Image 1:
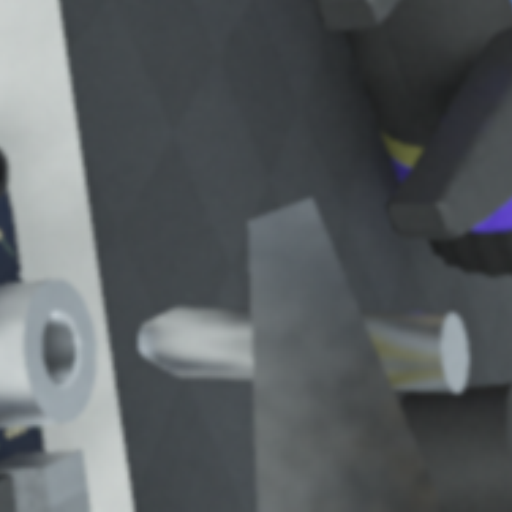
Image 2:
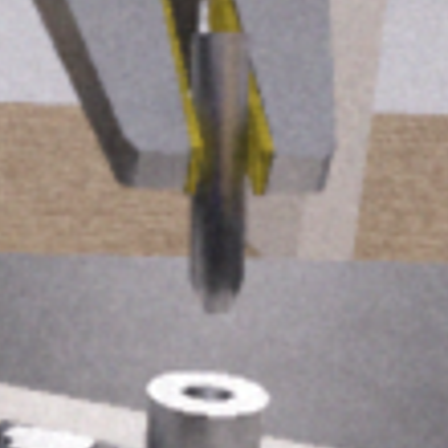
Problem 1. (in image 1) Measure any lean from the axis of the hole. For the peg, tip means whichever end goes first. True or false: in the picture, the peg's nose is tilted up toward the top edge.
True
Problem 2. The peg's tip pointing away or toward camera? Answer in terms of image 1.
away
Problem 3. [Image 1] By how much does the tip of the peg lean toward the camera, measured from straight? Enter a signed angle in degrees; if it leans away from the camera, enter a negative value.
-3°
